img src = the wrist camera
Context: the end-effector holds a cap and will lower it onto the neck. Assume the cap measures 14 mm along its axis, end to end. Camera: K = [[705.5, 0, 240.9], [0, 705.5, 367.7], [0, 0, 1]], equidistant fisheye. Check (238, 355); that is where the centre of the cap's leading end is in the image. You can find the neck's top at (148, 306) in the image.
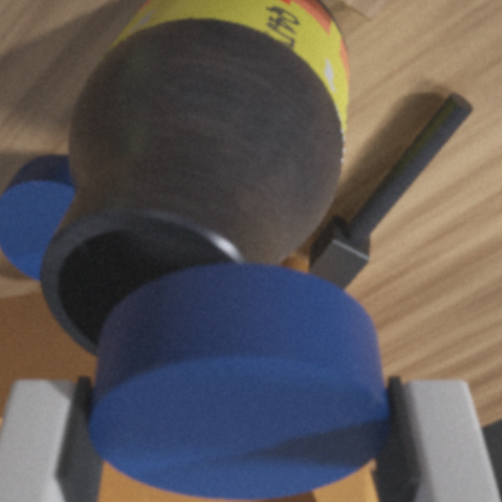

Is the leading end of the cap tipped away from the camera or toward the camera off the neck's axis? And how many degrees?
Toward, 5°

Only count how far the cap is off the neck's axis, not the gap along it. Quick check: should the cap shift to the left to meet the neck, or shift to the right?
It should shift to the left.

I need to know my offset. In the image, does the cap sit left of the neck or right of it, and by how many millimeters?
Right of it, 14.8 mm

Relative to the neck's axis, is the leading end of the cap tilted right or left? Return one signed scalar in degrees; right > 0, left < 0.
-11

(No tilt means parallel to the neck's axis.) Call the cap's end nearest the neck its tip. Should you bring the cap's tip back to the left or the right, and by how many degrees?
The right, 11°
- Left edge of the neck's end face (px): (42, 277)
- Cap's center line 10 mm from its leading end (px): (239, 415)
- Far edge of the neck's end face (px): (135, 374)
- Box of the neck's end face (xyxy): [42, 215, 260, 379]
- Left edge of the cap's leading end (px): (99, 338)
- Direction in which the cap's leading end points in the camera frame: [-0.01, -0.83, 0.55]
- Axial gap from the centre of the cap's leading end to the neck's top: 7.2 mm
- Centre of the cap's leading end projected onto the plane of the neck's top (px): (245, 320)
